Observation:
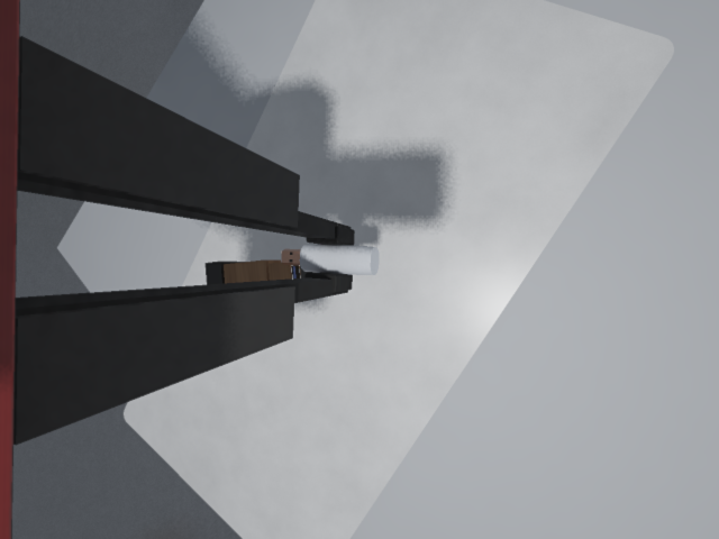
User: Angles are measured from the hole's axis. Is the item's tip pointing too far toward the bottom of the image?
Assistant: No
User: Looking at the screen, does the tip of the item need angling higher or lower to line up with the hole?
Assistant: Lower
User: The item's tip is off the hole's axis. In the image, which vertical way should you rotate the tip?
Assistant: Down
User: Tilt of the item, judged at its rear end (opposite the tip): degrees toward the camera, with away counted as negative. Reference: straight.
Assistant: 4.0°
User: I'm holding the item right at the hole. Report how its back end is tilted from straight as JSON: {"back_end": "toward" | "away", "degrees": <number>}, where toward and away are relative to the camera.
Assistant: {"back_end": "toward", "degrees": 4.0}
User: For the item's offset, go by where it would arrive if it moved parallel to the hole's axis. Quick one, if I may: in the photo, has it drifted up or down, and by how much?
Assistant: Up, 8.4 mm
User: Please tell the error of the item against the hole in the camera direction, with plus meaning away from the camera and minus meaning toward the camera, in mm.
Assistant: -10.2 mm
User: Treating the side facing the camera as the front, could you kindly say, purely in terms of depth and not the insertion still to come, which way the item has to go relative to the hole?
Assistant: Toward the back
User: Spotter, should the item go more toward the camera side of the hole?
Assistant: No
